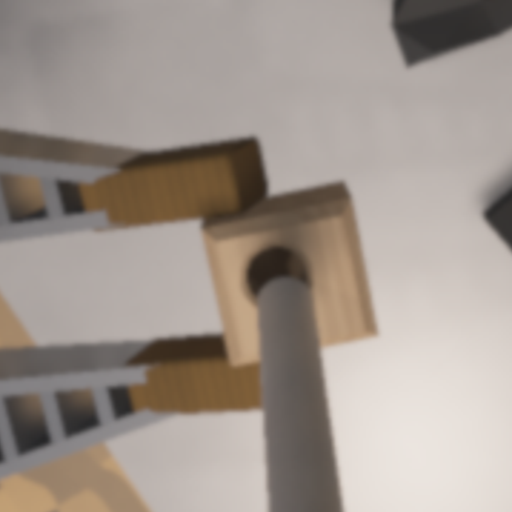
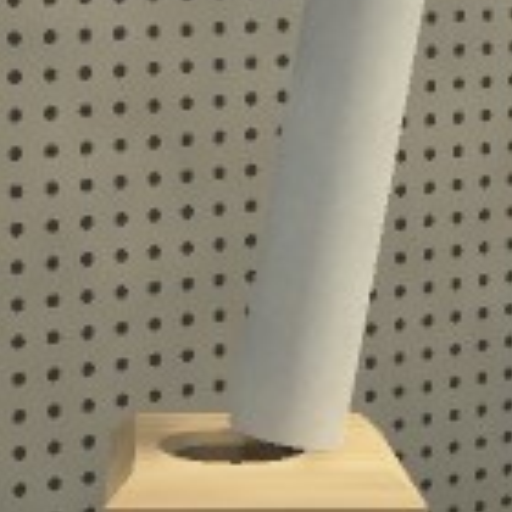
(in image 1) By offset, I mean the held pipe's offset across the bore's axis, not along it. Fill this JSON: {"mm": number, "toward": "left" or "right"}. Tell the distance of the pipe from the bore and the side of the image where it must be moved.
{"mm": 1.3, "toward": "left"}
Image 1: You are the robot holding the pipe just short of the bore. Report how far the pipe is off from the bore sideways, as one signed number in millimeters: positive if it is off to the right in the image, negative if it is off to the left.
+1.3 mm
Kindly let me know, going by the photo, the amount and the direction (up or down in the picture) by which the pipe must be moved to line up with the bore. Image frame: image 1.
Up, 3.7 mm
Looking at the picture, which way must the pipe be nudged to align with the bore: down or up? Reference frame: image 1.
Up
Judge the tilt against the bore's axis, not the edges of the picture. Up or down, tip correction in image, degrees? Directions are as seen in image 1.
Down 10°
